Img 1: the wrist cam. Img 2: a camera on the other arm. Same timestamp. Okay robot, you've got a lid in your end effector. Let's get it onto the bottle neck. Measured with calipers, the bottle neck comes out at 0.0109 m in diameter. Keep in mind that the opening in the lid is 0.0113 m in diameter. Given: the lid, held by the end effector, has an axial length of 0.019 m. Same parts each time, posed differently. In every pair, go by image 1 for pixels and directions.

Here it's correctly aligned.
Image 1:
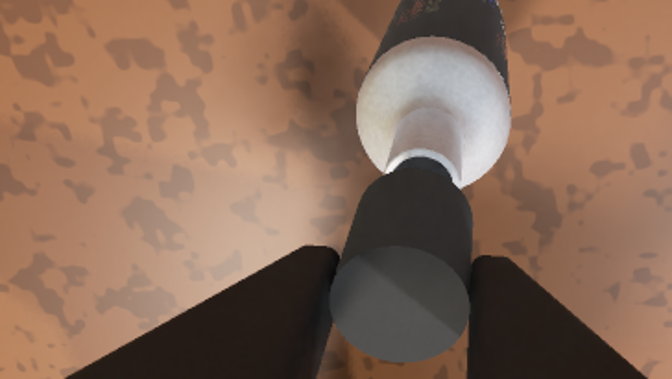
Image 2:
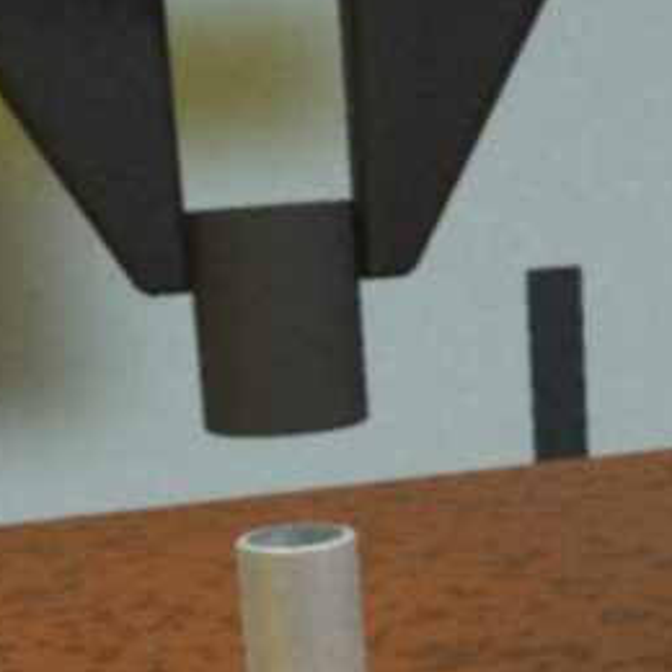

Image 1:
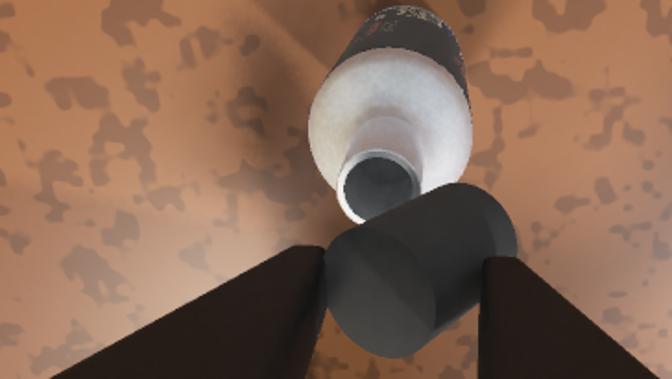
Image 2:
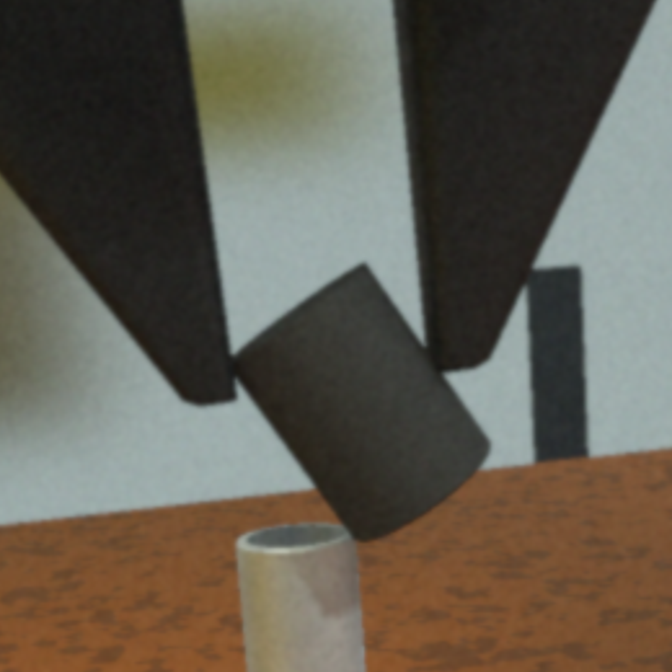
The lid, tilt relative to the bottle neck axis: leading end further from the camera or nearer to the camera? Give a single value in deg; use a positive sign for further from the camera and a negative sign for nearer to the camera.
+0.5
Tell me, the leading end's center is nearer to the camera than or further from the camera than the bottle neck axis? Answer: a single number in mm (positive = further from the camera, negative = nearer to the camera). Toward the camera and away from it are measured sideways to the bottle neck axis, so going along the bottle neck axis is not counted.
+4

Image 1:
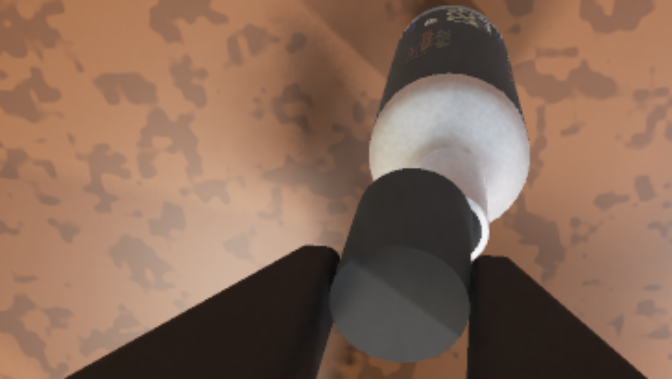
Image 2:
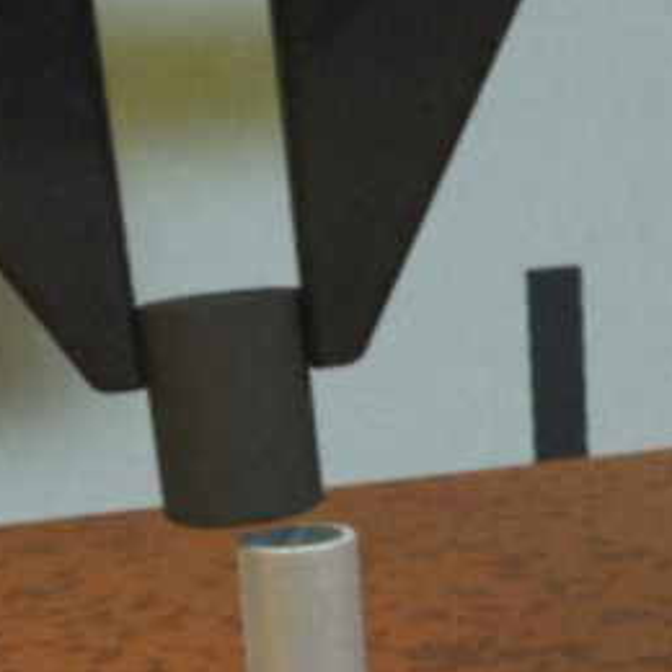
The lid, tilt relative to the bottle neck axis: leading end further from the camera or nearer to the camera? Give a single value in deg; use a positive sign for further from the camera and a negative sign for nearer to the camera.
-1.9
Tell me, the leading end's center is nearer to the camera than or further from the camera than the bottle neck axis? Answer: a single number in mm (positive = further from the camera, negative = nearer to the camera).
-3

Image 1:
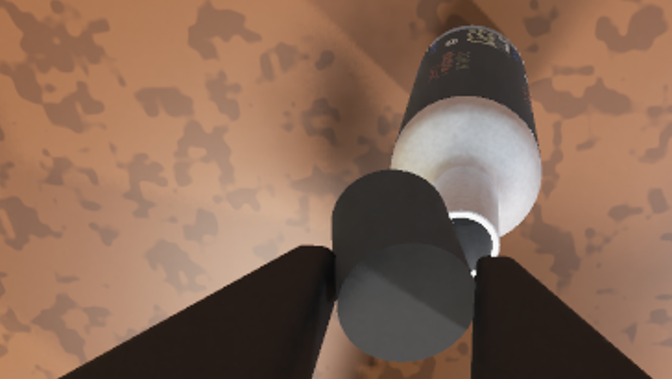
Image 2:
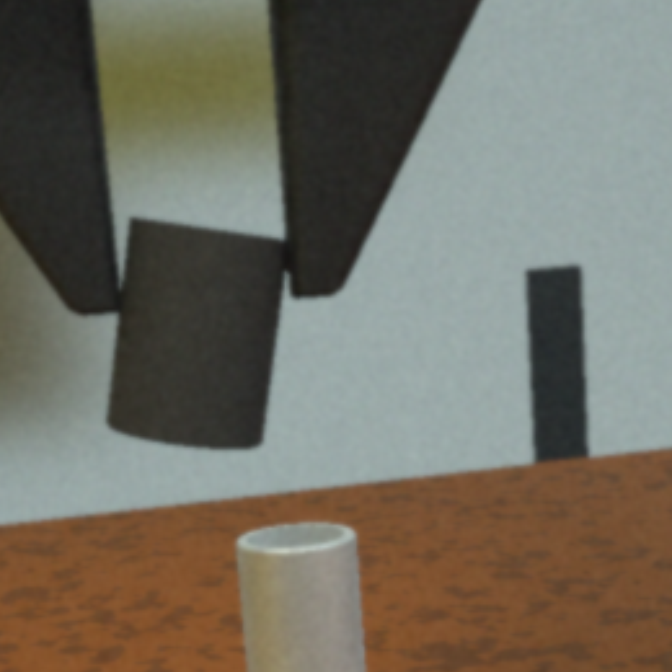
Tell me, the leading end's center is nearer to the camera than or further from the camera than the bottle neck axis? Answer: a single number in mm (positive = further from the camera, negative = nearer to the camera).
-6

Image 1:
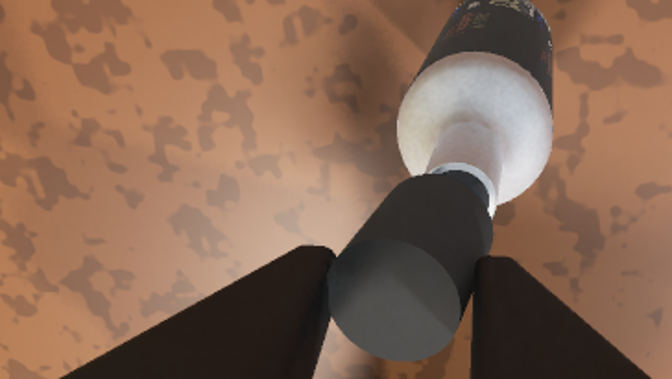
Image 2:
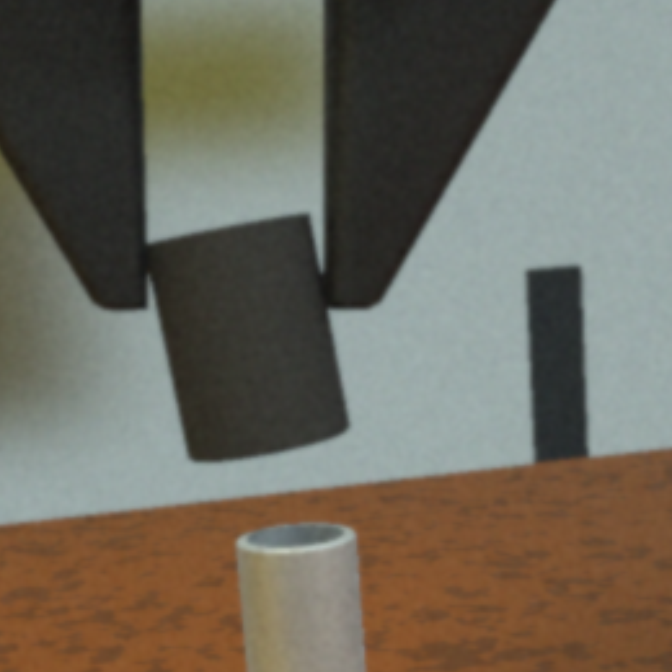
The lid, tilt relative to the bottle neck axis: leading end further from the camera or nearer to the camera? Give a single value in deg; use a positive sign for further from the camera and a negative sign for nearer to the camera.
+0.7
